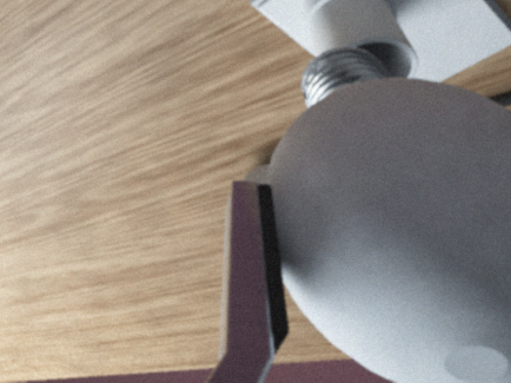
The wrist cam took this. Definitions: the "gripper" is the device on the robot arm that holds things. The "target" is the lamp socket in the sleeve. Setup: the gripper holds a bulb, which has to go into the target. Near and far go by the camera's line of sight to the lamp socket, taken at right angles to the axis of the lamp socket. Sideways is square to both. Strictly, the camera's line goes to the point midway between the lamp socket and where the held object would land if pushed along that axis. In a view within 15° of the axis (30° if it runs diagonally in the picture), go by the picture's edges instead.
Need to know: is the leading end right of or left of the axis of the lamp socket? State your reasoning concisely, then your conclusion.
Leading end at (342, 81), lamp socket at (369, 72)
Gap along the axis ≈ 8.2 mm
Pushed straight in, it lands at (336, 64)
Its miss has a component of 27.5 px left
Scale that way ≈ 3.19 px/mm
Offset = 27.5 / 3.19 = 8.6 mm
Final answer: Left
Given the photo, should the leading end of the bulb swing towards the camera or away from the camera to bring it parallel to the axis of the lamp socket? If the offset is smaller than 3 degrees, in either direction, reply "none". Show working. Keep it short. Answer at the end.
If it were straight, the bulb would be seen about 46° from end-on
It's seen about 29° from end-on
Its tail end leans 46 - 29 = 17° towards the camera, so its leading end points away from the camera
Final answer: Towards
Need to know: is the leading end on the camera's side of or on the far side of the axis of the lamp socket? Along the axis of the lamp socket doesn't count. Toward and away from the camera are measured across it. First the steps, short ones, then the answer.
Leading end at (342, 81), lamp socket at (369, 72)
Gap along the axis ≈ 8.2 mm
Pushed straight in, it lands at (336, 64)
Its miss has a component of 17.5 px towards the camera
Scale that way ≈ 2.12 px/mm
Offset = 17.5 / 2.12 = 8.3 mm
Final answer: Camera's side
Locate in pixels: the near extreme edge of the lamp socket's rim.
(359, 45)
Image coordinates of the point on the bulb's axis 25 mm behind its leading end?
(362, 123)
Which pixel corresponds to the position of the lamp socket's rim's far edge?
(377, 97)
